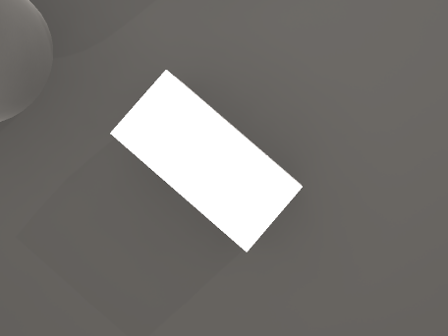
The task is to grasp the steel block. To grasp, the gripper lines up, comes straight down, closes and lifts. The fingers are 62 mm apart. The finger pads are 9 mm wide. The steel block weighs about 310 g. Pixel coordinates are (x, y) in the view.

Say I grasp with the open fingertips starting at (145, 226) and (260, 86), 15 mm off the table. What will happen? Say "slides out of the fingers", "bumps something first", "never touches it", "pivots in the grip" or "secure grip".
secure grip
